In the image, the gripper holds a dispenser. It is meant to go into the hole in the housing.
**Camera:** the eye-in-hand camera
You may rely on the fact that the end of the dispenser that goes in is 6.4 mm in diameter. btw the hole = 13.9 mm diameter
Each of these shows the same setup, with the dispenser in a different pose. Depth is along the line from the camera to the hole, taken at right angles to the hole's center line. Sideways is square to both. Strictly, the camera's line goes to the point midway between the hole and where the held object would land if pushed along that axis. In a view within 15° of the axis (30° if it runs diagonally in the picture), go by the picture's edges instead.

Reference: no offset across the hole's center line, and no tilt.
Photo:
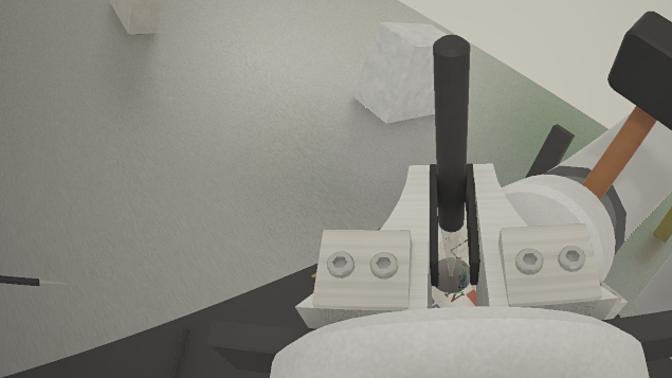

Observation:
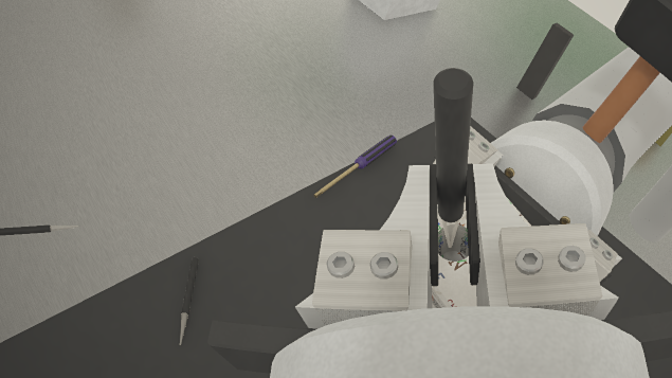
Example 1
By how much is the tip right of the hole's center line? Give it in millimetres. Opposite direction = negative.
-1.5
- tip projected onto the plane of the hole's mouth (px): (450, 246)

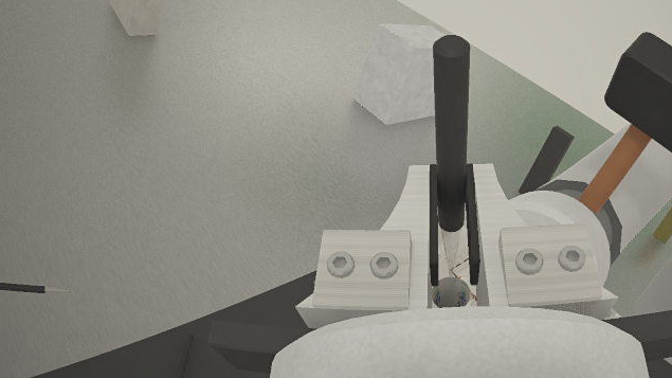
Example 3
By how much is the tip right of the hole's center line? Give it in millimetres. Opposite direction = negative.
0.0
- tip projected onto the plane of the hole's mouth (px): (451, 289)

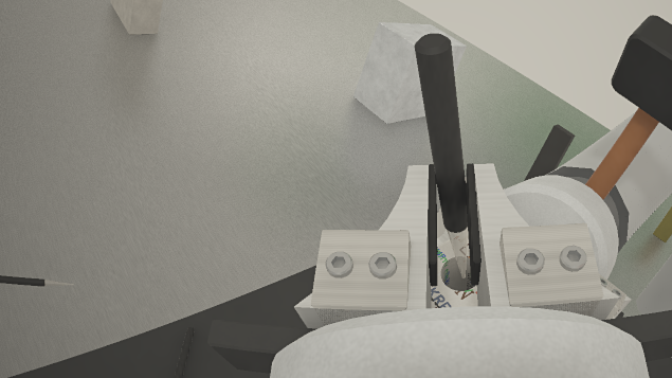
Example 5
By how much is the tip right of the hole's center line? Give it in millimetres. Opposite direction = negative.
1.0
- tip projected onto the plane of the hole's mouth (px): (463, 282)

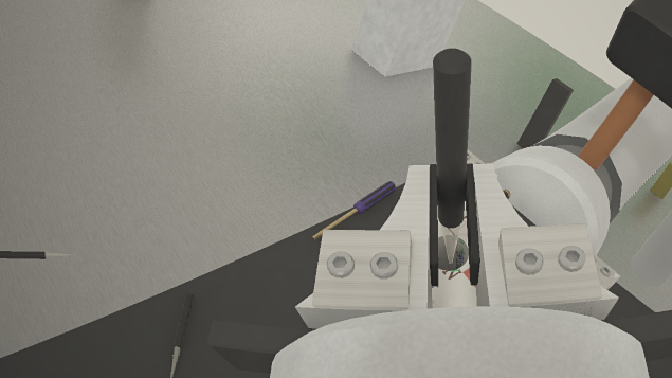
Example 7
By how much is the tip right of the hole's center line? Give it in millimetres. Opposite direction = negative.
0.7
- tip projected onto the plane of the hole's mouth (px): (450, 262)

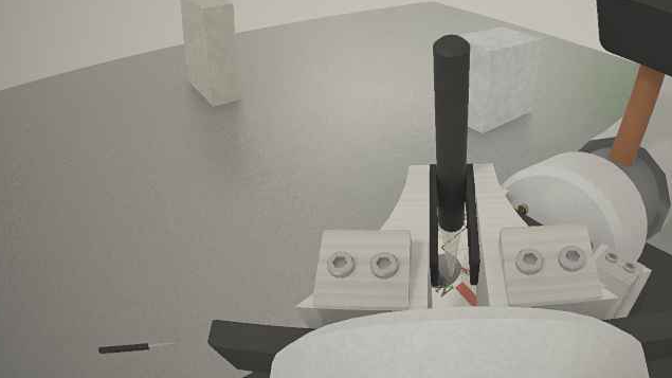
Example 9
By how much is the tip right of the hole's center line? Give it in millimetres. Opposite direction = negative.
1.9
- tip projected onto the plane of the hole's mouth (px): (453, 277)

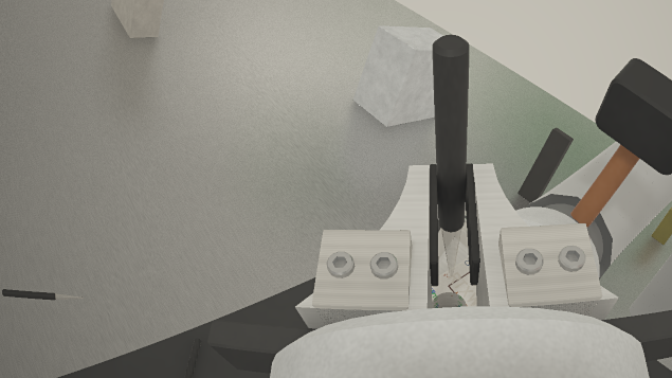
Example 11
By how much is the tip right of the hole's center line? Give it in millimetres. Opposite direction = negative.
1.0
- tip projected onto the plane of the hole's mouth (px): (451, 308)

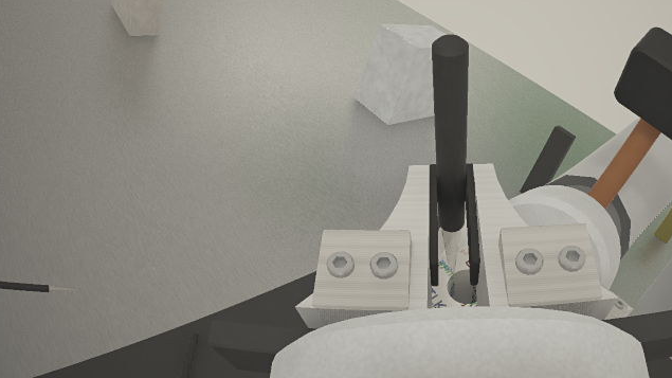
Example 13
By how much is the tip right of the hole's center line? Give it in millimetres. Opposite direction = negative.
-5.2
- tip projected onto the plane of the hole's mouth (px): (451, 287)
